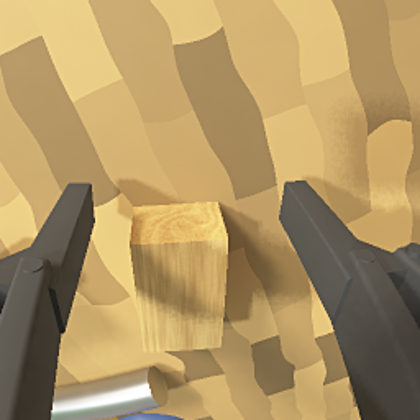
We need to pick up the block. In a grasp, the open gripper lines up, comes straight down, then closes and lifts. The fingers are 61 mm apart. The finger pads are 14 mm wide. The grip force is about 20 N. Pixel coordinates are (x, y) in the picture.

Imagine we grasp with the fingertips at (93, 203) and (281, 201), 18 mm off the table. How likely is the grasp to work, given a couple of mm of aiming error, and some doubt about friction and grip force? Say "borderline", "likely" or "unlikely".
unlikely
